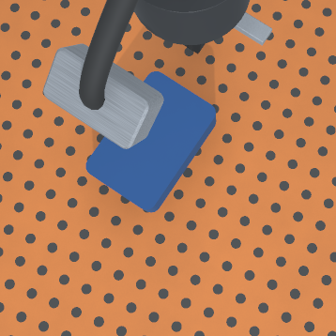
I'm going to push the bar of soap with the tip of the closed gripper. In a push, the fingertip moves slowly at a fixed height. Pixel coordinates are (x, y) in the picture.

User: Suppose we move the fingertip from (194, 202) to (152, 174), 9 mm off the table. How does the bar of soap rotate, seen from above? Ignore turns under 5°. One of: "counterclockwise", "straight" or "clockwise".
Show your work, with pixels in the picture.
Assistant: In the picture, it goes mostly left.
The center of mass is at (153, 142).
The push's line passes below the center of mass.
Pushing left, below the center of mass, turns it clockwise.
Answer: clockwise
